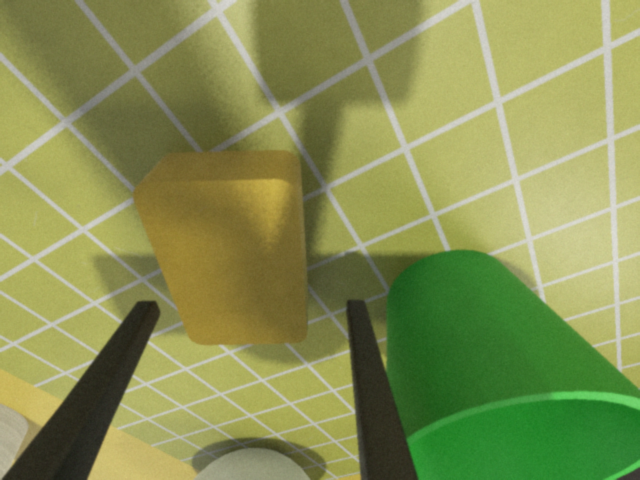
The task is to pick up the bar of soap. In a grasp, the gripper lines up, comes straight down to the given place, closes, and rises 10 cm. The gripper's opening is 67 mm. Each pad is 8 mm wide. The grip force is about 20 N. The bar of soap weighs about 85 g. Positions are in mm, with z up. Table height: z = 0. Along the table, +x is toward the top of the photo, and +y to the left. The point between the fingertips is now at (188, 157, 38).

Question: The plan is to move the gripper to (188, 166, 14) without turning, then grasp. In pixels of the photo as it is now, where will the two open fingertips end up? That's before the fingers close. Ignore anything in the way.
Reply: (158, 263) and (320, 263)

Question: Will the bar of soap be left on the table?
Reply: No

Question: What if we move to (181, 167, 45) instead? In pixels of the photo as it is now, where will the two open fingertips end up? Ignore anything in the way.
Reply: (129, 337) and (319, 336)

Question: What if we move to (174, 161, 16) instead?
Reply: (177, 292) and (331, 292)

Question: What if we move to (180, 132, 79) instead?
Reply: (201, 443) and (446, 441)
